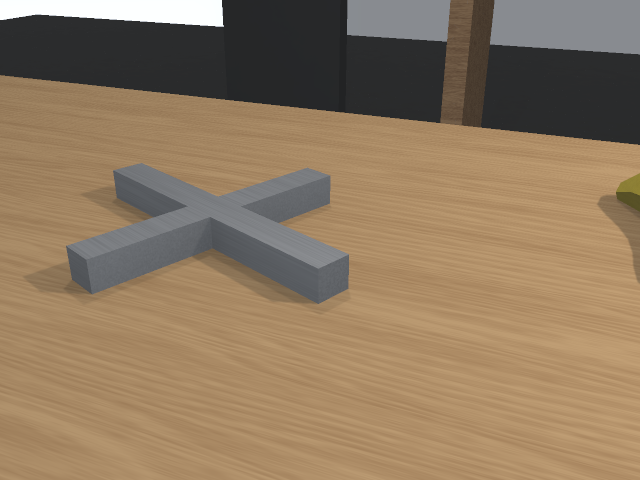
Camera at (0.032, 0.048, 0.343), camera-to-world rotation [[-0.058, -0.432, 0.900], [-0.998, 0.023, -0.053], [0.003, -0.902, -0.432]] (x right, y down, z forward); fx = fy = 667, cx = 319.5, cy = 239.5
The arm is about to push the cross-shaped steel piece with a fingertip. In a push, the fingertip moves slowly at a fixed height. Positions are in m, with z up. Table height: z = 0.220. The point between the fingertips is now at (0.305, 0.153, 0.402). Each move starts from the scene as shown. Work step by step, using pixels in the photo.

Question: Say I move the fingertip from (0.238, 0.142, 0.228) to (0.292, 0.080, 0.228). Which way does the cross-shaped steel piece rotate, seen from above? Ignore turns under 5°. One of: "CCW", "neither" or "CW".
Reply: Center of mass: (215, 221)
Path: (12, 289) to (207, 221)
Looking along the push, its line passes 0.001 m left of the center of mass.
That leaves almost no lever to turn it.
Answer: neither

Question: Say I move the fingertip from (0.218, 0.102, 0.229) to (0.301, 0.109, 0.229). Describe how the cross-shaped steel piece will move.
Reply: Center of mass: (215, 221)
Path: (116, 313) to (142, 212)
Looking along the push, its line passes 0.031 m left of the center of mass.
Pushing on the left turns it clockwise.
Answer: It slides, and turns clockwise by about 35° (seen from above).
